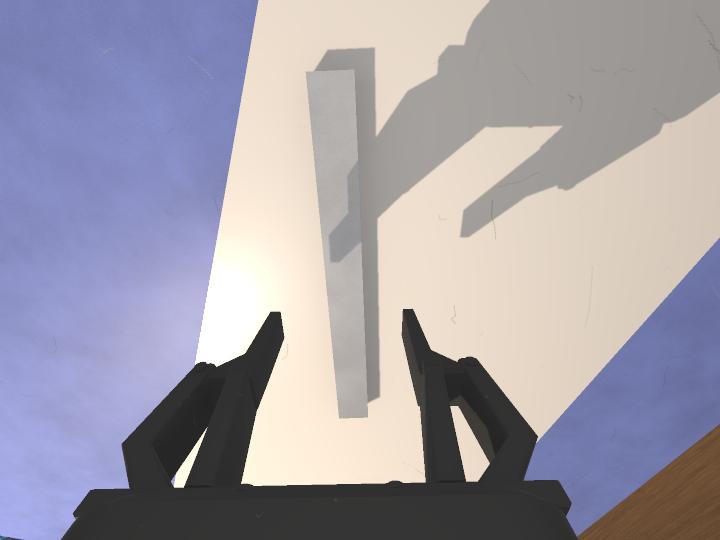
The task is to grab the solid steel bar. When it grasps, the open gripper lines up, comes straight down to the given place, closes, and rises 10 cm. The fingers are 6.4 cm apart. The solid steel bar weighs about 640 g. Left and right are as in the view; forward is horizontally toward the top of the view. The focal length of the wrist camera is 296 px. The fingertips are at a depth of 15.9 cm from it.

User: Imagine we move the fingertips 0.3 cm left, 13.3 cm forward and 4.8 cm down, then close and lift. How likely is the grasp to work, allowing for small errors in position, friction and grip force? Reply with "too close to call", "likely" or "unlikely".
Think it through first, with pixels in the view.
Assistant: Open fingertips: [270, 46] and [398, 44]
Their height above the table: 0.6 cm
Way in: clear.
Between the pads: nothing. They close 0.3 cm to the side of it.
Answer: unlikely
